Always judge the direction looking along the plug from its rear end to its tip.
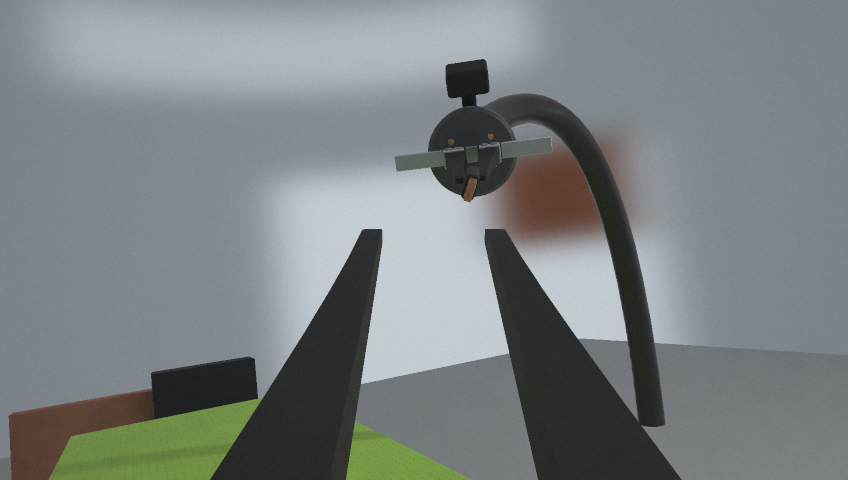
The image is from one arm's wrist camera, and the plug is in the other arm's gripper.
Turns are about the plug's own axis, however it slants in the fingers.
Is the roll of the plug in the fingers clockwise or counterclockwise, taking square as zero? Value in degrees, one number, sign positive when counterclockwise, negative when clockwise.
24
